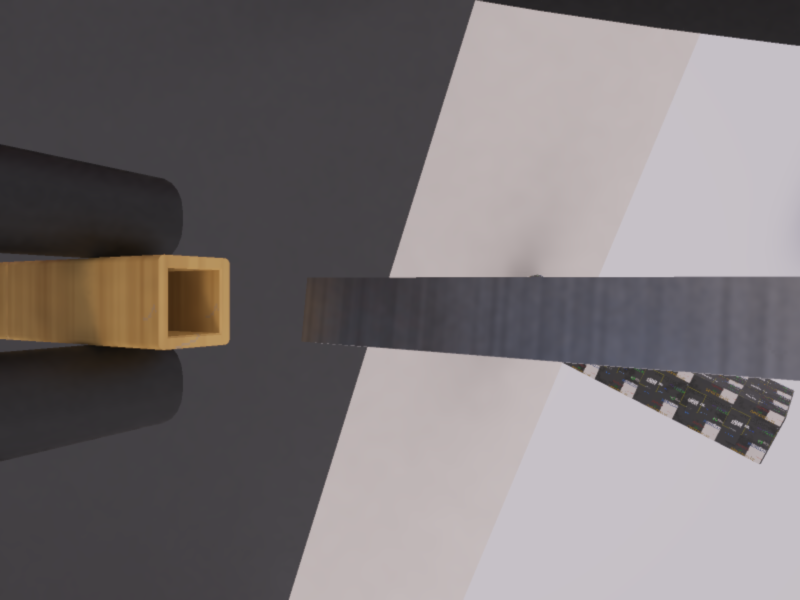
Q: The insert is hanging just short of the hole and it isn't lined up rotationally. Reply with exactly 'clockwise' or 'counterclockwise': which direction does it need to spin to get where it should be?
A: counterclockwise

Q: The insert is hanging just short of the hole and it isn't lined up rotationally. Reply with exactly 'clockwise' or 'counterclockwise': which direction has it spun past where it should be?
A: clockwise

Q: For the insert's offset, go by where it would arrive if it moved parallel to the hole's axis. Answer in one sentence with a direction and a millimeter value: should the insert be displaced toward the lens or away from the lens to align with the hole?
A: It should be displaced 9 mm toward the lens.

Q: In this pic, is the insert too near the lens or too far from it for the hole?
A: Too far

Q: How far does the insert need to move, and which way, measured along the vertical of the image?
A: 1 mm toward the top

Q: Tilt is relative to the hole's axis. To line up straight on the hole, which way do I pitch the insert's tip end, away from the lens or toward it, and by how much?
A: Toward the lens, 5°

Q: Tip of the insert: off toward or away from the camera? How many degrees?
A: Away, 5°
